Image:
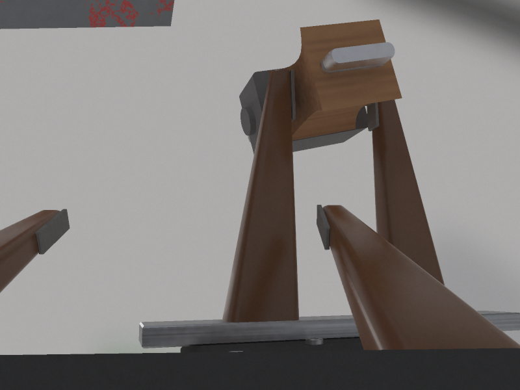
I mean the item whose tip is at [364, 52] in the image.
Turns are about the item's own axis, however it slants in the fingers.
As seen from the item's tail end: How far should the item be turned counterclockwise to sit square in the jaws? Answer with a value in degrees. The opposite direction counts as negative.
14

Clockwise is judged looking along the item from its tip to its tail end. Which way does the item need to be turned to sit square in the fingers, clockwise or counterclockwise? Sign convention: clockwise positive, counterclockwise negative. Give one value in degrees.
14

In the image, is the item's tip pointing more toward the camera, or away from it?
toward

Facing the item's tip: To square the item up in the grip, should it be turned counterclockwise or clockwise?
clockwise

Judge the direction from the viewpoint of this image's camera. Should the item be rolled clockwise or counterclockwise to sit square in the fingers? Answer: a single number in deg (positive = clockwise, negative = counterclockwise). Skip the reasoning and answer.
14
